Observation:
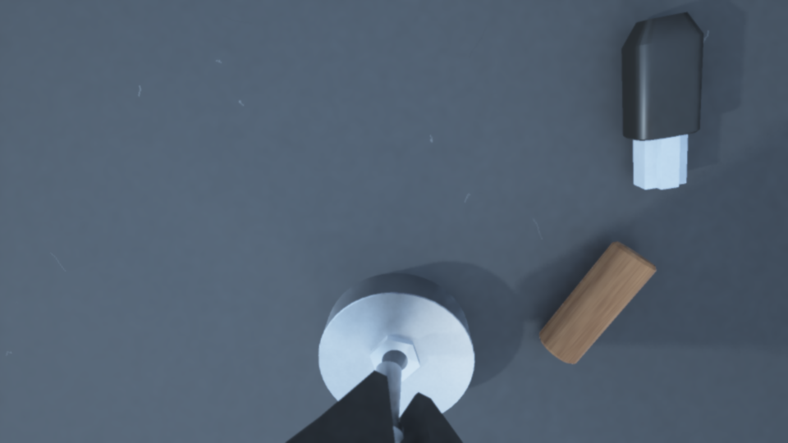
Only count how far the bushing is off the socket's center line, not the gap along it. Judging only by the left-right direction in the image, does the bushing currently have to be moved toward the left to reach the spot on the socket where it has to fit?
No

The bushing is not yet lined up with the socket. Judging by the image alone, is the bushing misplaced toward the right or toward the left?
Toward the left

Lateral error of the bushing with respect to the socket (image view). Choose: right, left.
Left

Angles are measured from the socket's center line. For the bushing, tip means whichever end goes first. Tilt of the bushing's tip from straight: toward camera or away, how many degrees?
Toward, 12°

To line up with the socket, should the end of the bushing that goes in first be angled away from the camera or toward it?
away

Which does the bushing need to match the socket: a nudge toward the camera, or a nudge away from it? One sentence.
It needs a nudge away from the camera.

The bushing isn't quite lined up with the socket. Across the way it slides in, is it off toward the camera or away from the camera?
toward

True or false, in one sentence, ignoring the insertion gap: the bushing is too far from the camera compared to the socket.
False, it is not too far from the camera.
